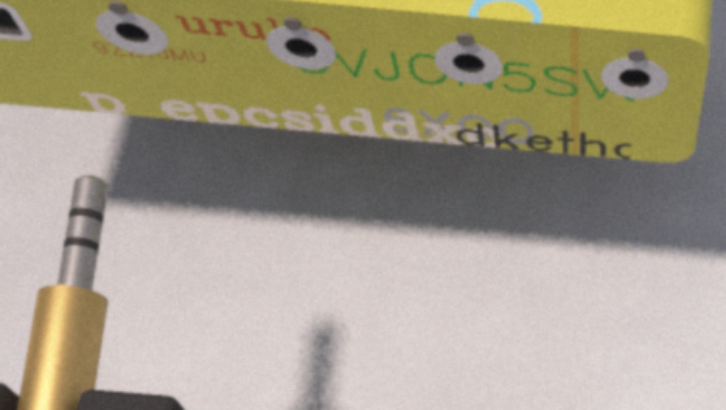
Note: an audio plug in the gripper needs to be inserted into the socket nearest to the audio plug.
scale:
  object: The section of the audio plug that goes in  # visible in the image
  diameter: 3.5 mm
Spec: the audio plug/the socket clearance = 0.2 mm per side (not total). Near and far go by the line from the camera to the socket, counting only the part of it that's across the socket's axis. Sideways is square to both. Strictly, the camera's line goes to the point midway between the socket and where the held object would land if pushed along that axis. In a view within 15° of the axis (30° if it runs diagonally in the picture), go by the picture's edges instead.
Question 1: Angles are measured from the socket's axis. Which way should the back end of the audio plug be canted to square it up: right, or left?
It should be canted left.
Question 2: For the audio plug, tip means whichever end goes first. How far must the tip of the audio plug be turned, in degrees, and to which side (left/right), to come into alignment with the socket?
6 degrees, right
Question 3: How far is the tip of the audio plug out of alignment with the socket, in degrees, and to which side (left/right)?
6 degrees, left
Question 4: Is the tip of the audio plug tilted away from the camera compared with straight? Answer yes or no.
no
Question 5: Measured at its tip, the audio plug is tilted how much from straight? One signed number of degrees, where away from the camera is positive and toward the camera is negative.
-2°
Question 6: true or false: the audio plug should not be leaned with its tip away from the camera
false
